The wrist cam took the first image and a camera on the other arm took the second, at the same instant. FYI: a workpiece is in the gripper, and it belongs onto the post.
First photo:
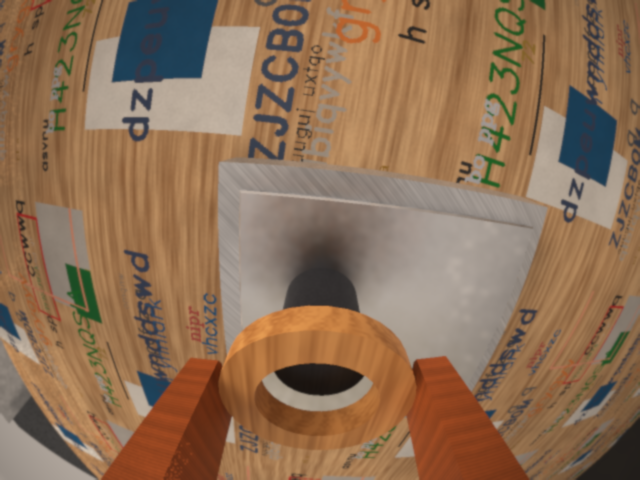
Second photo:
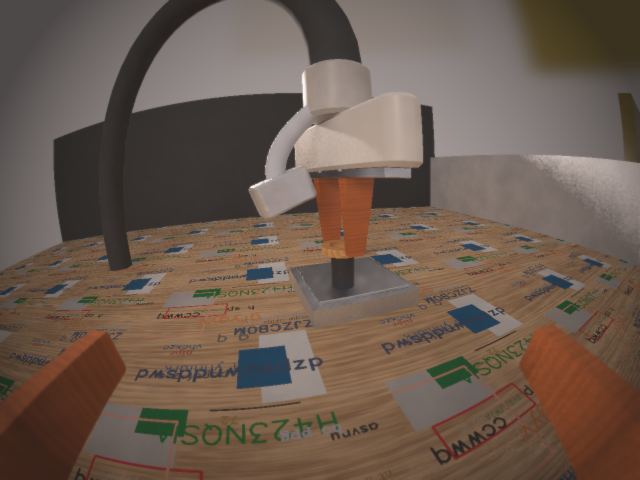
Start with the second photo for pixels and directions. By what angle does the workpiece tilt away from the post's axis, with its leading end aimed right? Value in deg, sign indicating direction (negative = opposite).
-0.1
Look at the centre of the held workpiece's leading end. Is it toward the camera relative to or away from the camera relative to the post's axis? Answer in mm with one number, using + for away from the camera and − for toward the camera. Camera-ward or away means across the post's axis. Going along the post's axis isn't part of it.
-1
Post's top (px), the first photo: (320, 366)
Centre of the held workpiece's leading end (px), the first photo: (317, 379)
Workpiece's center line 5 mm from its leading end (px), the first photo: (317, 399)
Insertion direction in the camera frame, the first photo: [0.01, -0.35, 0.94]
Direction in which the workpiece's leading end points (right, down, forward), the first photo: [0.01, -0.35, 0.94]
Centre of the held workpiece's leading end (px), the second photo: (342, 252)
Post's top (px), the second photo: (342, 256)
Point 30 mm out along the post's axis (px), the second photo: (342, 219)
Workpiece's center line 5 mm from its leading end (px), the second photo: (342, 245)
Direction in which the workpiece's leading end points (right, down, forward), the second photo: [0.04, 0.96, 0.26]
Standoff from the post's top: 4 mm
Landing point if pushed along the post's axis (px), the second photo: (342, 256)
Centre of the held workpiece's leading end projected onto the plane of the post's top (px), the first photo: (318, 365)
